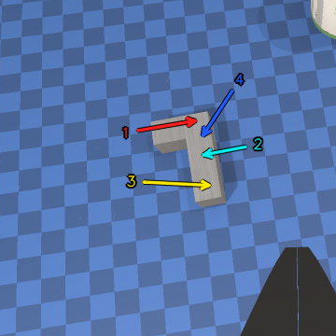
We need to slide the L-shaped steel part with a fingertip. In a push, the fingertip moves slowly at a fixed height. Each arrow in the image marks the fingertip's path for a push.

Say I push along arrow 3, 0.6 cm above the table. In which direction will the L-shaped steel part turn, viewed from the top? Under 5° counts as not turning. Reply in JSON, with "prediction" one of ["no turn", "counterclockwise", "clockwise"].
{"prediction": "counterclockwise"}
